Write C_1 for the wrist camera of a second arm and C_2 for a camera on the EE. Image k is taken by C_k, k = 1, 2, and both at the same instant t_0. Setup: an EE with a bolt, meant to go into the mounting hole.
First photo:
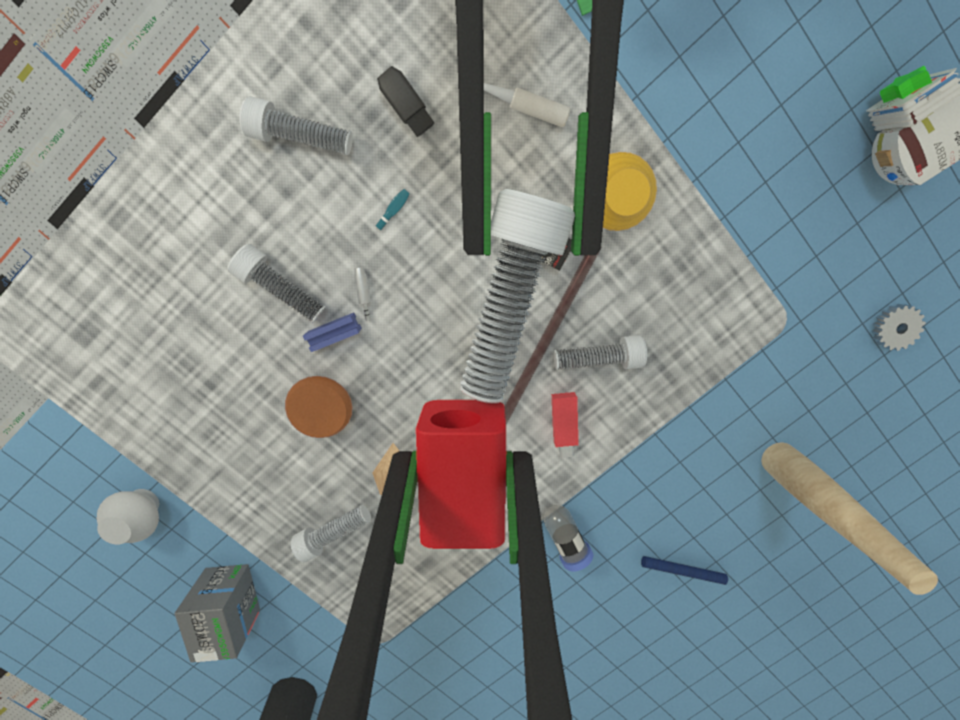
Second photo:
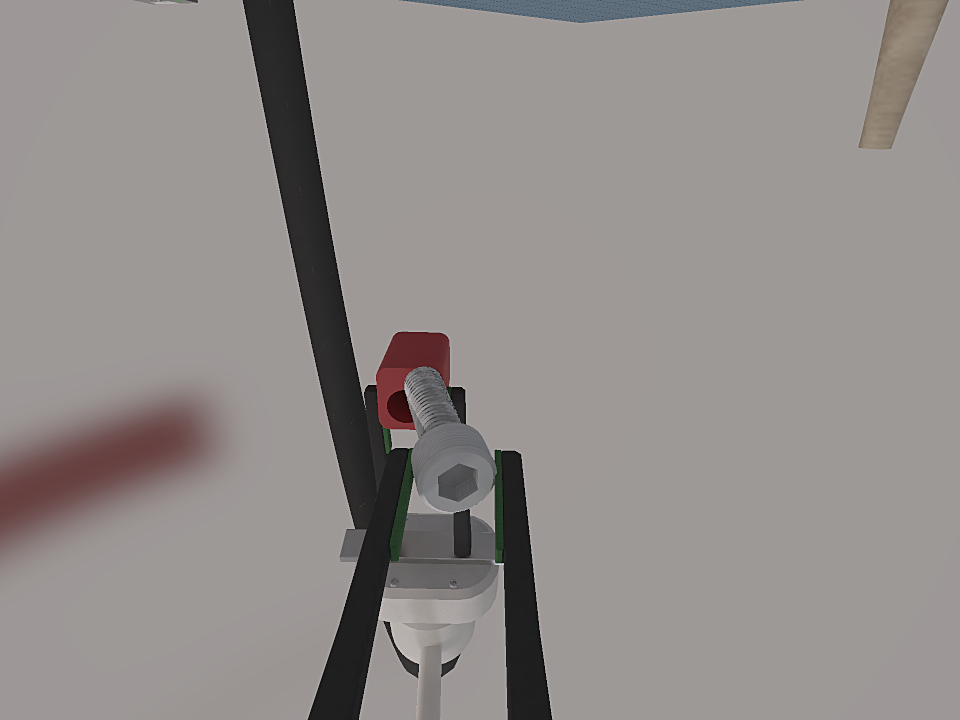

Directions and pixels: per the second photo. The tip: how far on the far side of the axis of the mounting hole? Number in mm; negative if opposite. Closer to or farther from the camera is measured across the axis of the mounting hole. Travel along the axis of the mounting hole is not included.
-15.1
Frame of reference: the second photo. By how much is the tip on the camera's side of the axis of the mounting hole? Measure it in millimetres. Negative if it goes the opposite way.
15.1
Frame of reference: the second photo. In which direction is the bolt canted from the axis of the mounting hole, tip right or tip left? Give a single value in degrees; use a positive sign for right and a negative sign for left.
-15.2
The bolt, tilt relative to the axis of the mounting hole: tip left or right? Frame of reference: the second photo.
left
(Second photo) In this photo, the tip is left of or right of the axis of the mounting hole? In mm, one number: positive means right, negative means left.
4.3
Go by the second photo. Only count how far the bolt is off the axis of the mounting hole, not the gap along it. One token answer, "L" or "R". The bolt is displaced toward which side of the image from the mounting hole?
R
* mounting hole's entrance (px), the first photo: [455, 418]
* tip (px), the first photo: [481, 394]
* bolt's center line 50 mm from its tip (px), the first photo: [522, 251]
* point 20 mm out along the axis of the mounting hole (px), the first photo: [454, 358]
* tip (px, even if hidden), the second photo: [422, 383]
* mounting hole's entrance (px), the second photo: [405, 406]
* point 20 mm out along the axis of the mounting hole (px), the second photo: [398, 432]
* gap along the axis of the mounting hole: 3.7 mm
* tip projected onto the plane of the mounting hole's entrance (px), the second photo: [423, 379]
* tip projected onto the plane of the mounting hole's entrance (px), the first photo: [481, 404]
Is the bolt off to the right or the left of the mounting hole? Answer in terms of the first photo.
It's off to the right.
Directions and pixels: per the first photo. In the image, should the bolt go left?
Yes
